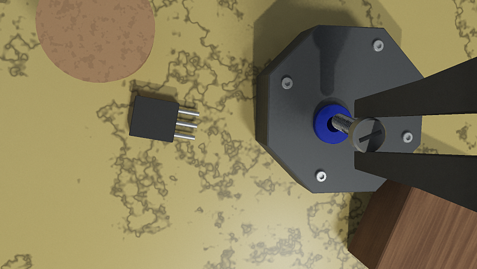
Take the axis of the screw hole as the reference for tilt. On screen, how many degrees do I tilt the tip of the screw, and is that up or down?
7°, down
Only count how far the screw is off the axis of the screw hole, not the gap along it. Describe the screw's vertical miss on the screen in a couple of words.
Too far up
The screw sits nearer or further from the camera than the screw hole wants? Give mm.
Nearer, 2.3 mm.
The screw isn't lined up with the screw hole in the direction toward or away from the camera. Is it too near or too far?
Too near
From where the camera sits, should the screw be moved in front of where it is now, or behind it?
behind
